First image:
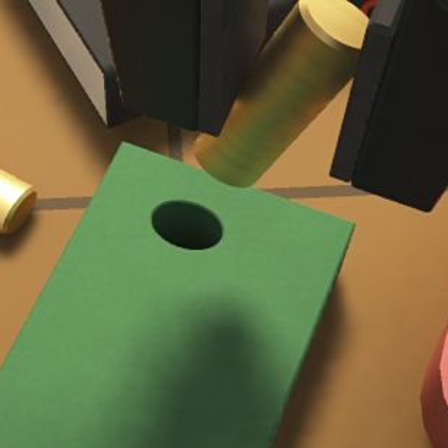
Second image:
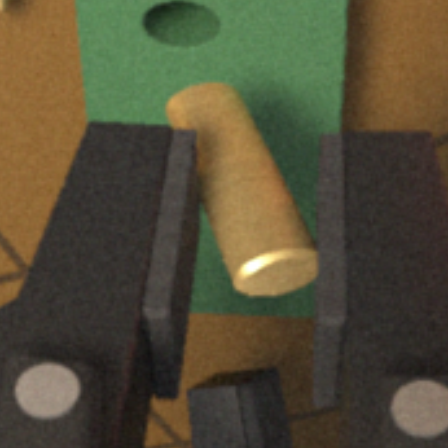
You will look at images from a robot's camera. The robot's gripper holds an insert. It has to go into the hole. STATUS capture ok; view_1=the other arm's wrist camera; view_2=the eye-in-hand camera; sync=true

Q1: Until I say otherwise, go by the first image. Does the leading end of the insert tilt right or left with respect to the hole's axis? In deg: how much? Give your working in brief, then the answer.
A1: Leading end at (224, 163)
20 mm back along its center line: (303, 68)
If it were straight, that would be at (238, 37)
The difference has a component of 67.8 px right
At about 10.43 px/mm, that's 67.8 / 10.43 = 6.5 mm
Its back end leans asin(6.5 / 20) = 19° that way, so its leading end points left
Answer: Left, 19°
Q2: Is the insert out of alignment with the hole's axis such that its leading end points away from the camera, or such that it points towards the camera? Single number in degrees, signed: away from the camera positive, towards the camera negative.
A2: 6
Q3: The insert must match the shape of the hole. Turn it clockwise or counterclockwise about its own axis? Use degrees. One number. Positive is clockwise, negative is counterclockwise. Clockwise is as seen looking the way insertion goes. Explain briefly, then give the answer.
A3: Across its leading end, its midline runs from (197, 147) to (251, 179)
Matched to the hole, that would run from (197, 147) to (251, 179)
So it's rolled about 0°
Answer: 0
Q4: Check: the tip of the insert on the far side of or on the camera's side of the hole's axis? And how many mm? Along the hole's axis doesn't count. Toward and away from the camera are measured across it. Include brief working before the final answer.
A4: The first image: leading end at (224, 163), hole at (187, 225)
The second image: leading end at (202, 101), hole at (181, 25)
Let g be the gap along the axis, d the offset away from the first image's camera, and s the offset to the right in the first image
s ≈ 3.9 mm
In the first image it looks 7.2 mm out along the axis: 0.54 g + 0.84 d - 0.02 s = 7.2
In the second image it looks 7.7 mm out along the axis: 0.55 g - 0.73 d - 0.42 s = 7.7
Solving: g = 15.4 mm, d = -1.2 mm
Answer: Camera's side, 1.2 mm
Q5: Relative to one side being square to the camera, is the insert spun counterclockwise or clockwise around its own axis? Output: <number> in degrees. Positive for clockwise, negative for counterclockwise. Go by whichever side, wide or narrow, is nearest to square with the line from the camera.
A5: -12
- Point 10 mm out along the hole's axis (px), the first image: (189, 179)
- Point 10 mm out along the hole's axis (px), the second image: (171, 72)
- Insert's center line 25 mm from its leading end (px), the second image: (272, 256)
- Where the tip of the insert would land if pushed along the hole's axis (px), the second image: (214, 26)
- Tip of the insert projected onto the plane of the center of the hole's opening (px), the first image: (216, 235)
